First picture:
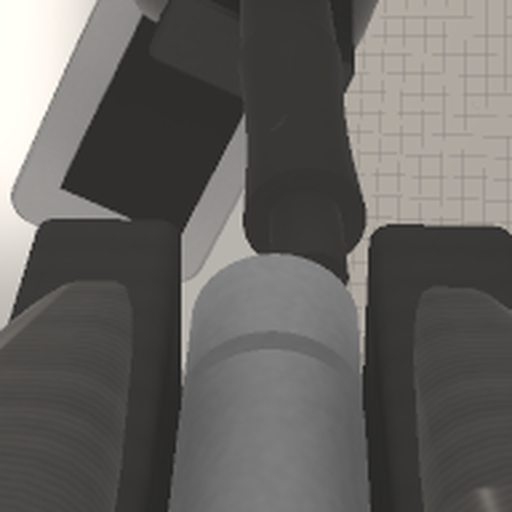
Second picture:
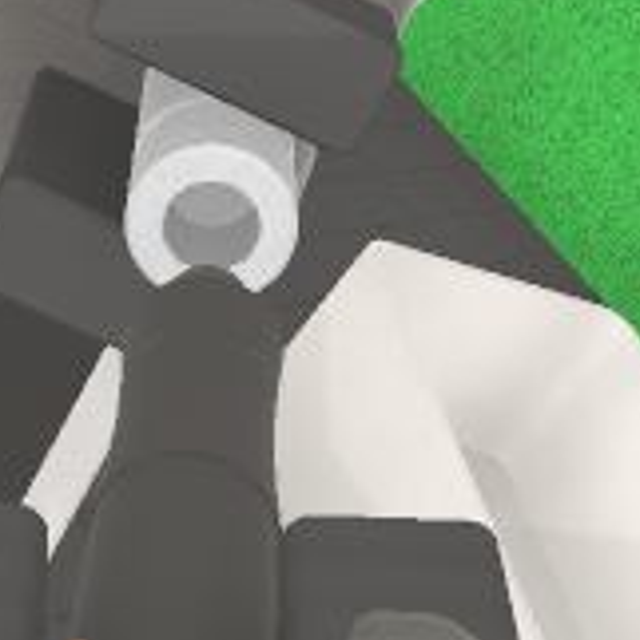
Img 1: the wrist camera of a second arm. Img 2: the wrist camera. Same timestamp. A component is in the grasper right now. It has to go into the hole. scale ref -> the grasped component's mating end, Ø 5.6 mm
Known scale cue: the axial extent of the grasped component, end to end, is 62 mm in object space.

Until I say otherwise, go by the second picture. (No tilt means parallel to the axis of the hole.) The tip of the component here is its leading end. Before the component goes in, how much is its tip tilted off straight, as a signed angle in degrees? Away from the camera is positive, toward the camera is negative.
+4°
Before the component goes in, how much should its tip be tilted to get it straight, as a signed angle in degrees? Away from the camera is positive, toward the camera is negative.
-4°
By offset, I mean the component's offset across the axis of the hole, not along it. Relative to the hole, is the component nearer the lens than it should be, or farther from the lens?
Farther
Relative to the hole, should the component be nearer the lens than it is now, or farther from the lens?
Nearer
